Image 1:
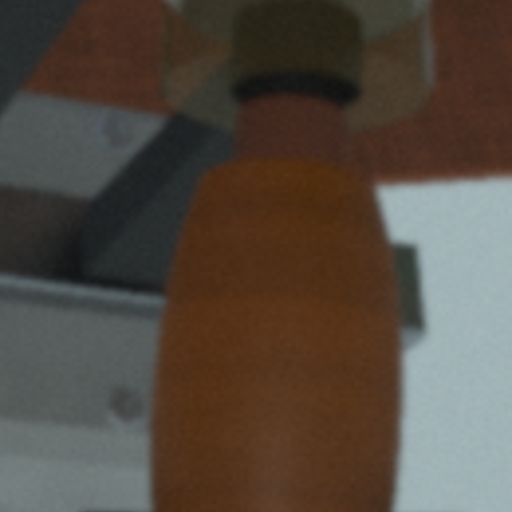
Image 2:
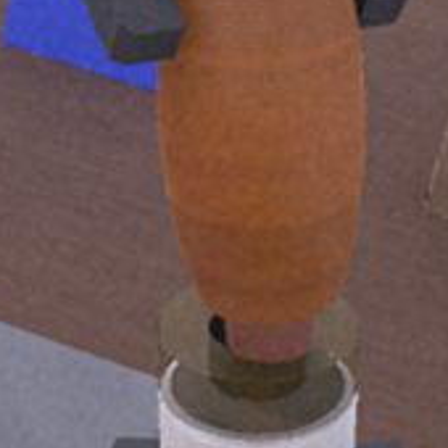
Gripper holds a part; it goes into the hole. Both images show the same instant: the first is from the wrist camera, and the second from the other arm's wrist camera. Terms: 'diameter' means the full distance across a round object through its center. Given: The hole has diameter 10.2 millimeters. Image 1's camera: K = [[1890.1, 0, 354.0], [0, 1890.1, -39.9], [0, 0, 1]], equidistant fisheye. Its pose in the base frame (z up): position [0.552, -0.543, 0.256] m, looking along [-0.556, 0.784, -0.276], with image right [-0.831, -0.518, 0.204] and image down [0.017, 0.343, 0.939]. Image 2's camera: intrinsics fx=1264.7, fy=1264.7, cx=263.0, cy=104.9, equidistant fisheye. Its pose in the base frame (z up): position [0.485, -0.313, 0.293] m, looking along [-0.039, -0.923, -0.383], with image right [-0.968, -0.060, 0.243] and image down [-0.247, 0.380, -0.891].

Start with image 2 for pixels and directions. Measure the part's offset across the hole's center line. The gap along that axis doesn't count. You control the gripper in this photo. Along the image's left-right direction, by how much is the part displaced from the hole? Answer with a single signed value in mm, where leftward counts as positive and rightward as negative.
-1.4 mm
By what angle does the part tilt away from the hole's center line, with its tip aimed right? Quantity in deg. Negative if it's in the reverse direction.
3
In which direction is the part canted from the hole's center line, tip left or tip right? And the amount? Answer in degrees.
3° right
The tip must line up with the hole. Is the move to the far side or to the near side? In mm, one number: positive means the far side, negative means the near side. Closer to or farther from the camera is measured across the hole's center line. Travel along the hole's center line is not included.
3.4
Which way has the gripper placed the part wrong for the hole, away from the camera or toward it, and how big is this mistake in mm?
Toward the camera, 3.4 mm.
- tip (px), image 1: (292, 114)
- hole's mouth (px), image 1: (296, 93)
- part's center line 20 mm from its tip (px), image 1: (279, 360)
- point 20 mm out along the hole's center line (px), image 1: (293, 345)
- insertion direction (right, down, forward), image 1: [0.00, -0.92, 0.40]
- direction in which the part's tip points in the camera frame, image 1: [0.04, -0.90, 0.42]
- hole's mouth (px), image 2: (258, 325)
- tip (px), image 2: (271, 339)
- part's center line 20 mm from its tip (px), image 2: (263, 157)
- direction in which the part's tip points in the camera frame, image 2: [0.04, 0.93, 0.38]
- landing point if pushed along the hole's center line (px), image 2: (271, 343)
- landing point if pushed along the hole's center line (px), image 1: (292, 108)
